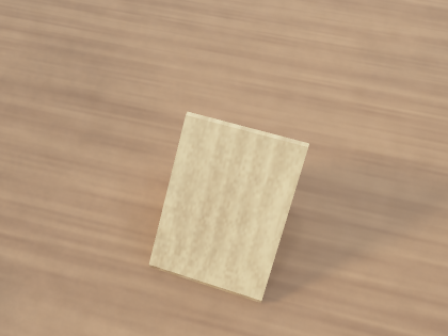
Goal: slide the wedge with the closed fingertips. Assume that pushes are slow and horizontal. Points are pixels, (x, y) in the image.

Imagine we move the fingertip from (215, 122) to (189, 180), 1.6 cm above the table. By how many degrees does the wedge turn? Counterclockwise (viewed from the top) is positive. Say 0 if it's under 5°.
33
